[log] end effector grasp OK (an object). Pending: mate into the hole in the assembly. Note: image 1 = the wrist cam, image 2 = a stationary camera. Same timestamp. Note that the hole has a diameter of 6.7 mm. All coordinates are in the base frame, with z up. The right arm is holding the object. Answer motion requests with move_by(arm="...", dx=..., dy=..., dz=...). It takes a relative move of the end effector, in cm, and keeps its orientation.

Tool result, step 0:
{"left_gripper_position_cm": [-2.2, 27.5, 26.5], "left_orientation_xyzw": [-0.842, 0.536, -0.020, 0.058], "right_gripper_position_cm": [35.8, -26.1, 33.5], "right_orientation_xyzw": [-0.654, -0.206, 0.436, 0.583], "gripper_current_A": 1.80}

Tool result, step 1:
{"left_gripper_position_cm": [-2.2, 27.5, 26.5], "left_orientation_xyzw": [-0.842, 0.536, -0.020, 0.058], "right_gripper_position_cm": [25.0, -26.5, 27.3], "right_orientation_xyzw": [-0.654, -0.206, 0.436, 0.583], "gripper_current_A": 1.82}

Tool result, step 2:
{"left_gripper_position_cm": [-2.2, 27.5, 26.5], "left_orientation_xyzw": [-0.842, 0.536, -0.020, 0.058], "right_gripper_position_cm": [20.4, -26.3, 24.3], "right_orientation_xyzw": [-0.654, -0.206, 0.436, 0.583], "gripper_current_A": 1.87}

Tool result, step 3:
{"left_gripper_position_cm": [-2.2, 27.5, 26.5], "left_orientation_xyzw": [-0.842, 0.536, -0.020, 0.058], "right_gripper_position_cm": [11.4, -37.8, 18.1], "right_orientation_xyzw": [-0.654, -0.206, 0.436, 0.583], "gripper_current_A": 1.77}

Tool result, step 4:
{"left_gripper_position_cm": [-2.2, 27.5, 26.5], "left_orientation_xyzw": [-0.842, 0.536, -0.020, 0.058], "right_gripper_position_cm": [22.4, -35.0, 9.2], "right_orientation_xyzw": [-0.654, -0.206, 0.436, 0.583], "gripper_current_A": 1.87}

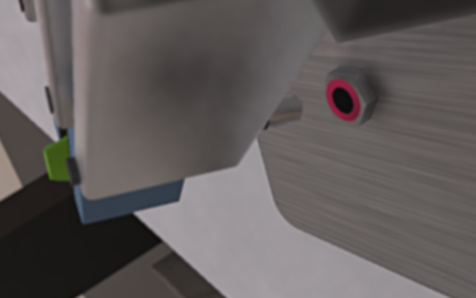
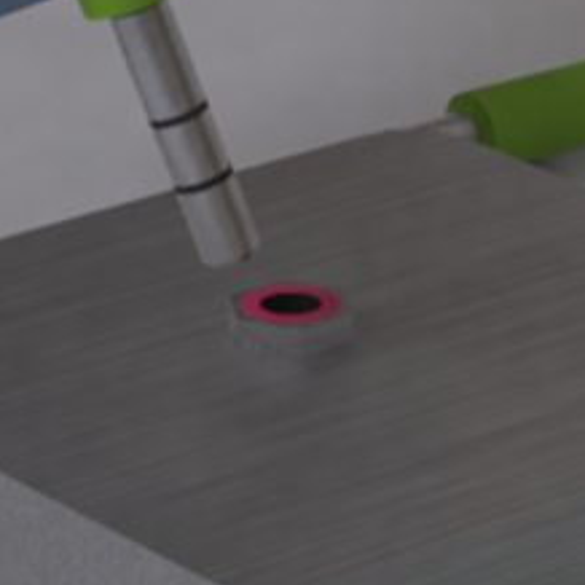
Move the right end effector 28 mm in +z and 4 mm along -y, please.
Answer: move_by(arm="right", dx=0.0, dy=-0.4, dz=2.8)
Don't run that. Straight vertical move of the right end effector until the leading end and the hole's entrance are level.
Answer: move_by(arm="right", dx=0.0, dy=0.0, dz=-0.7)
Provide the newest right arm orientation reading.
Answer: [-0.654, -0.206, 0.436, 0.583]
